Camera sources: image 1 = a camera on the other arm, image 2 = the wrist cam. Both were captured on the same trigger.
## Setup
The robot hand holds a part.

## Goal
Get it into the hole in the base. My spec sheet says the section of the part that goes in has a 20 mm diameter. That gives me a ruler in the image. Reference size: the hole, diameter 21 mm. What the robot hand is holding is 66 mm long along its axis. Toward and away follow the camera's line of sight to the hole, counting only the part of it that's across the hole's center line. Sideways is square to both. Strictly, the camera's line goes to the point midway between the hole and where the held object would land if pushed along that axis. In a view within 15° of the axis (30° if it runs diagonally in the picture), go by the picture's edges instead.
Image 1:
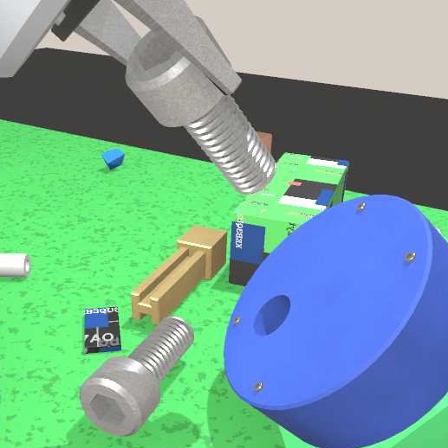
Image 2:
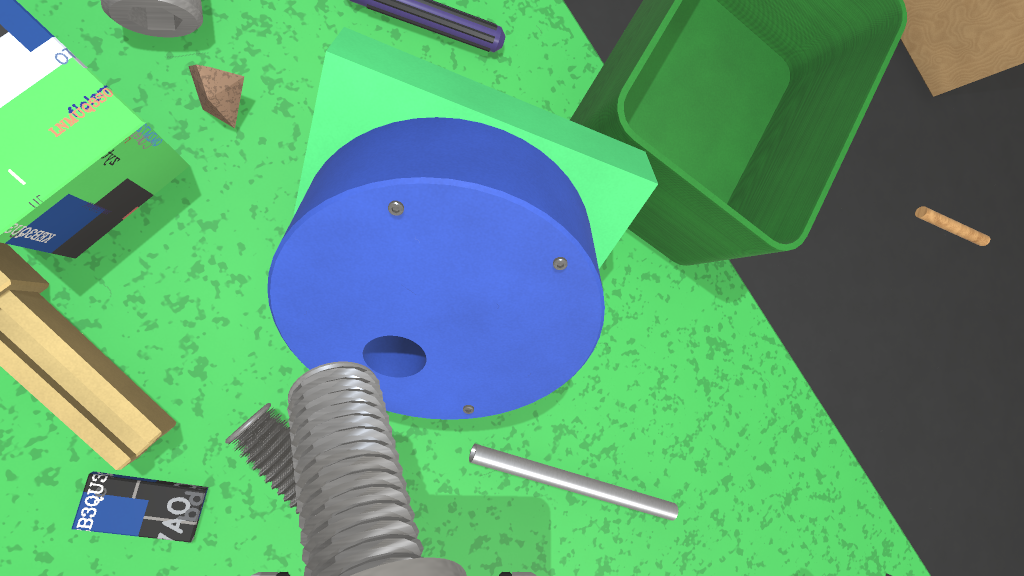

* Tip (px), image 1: [255, 175]
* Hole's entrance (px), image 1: [271, 315]
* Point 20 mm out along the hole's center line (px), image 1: [240, 289]
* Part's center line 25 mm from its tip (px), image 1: [224, 134]
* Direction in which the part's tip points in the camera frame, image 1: [0.50, 0.43, 0.75]
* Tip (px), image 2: [333, 390]
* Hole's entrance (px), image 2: [394, 357]
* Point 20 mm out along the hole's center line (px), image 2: [384, 407]
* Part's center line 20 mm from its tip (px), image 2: [347, 466]
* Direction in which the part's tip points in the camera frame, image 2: [-0.36, -0.60, 0.71]
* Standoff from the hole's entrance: 44.3 mm
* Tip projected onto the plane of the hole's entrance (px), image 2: [371, 264]
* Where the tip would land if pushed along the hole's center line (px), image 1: [322, 241]
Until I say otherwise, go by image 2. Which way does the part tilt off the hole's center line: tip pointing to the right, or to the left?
Left
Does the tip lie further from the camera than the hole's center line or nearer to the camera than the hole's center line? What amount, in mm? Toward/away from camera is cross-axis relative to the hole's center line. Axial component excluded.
Nearer, 37.6 mm
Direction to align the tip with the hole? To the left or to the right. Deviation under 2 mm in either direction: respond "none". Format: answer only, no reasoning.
Right
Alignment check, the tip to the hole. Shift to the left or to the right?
Right
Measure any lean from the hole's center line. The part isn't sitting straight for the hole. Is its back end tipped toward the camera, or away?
Toward
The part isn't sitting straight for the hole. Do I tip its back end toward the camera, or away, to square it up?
Away
